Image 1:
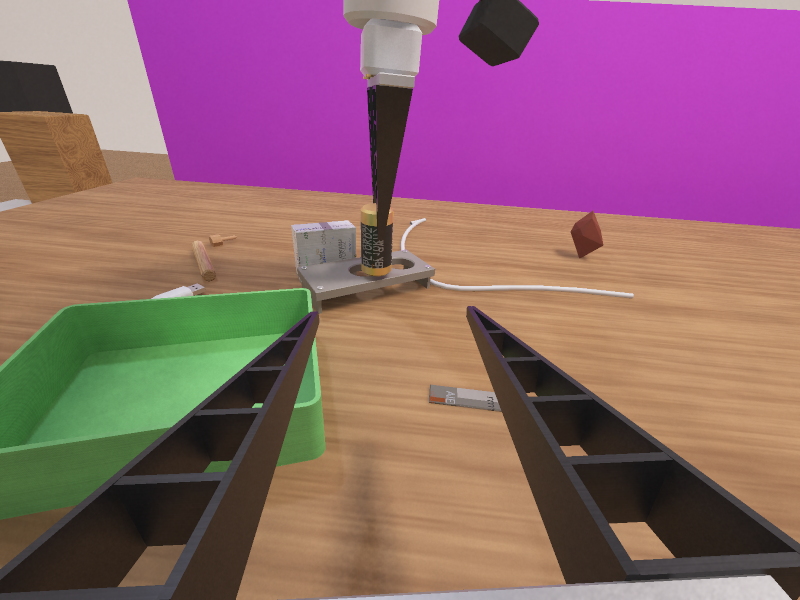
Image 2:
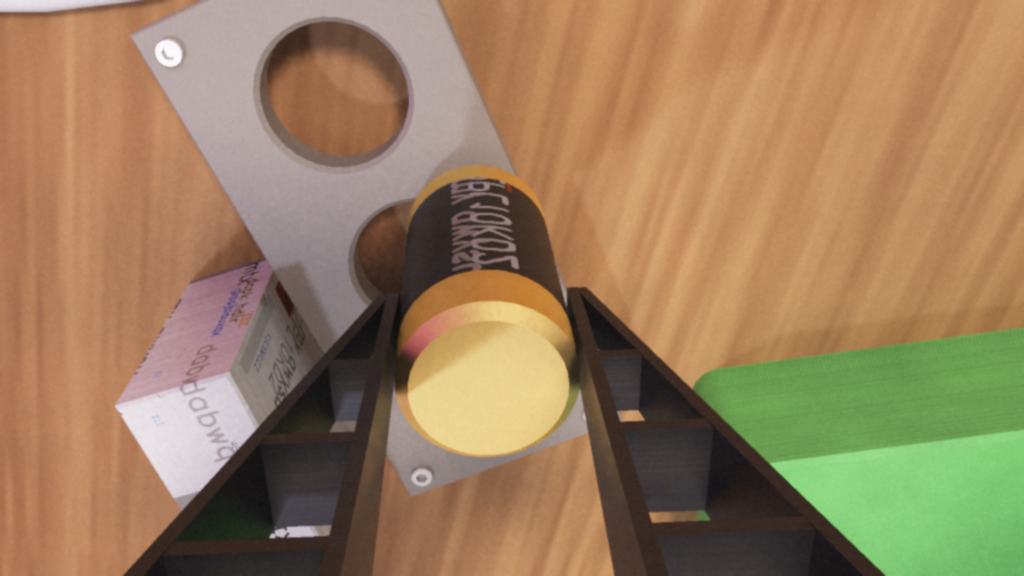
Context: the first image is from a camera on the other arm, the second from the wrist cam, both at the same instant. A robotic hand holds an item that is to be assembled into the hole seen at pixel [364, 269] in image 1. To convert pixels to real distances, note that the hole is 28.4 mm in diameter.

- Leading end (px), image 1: (376, 270)
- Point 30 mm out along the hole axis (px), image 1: (364, 238)
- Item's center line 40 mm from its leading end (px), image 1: (376, 228)
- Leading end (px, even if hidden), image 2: (476, 225)
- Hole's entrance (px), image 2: (421, 265)
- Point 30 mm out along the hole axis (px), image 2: (413, 338)
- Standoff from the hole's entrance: 0.0041 m
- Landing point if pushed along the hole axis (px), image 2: (476, 217)
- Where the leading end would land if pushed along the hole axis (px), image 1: (376, 274)

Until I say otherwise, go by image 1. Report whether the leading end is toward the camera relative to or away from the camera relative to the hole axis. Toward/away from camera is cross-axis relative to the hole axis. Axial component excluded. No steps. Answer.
Toward

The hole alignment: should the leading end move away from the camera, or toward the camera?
Away

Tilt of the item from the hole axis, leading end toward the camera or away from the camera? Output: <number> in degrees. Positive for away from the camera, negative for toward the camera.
1

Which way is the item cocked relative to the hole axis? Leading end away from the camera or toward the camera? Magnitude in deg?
Away, 1 deg
